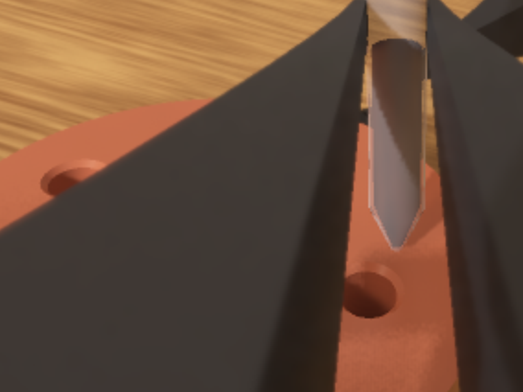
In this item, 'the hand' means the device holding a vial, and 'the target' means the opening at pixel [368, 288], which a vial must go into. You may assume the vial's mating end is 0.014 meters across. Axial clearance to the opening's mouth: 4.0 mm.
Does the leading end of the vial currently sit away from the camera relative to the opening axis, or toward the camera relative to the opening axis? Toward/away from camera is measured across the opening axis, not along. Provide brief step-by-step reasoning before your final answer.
Leading end at [397, 246], opening at [368, 288]
Gap along the axis ≈ 4.0 mm
Pushed straight in, it lands at [395, 258]
Its miss has a component of 34.0 px away from the camera
Scale that way ≈ 2.94 px/mm
Offset = 34.0 / 2.94 = 11.6 mm
=> Away
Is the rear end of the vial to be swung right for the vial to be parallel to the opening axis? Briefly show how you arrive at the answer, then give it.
Leading end at [397, 246]
50 mm back along its center line: [397, 70]
If it were straight, that would be at [423, 75]
The difference has a component of 26.5 px left
At about 4.3 px/mm, that's 26.5 / 4.3 = 6.2 mm
Its rear end leans asin(6.2 / 50) = 7° that way, so its leading end points right
=> Yes
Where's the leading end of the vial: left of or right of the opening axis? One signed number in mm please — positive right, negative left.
5.7
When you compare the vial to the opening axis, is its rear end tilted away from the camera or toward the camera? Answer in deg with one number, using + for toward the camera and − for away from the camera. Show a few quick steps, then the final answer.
If it were straight, the vial would be seen about 49° from end-on
It's seen about 51° from end-on
Its rear end leans 51 - 49 = 2° away from the camera, so its leading end points toward the camera
=> -2
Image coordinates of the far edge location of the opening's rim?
[372, 266]
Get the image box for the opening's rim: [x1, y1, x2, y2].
[338, 266, 397, 312]
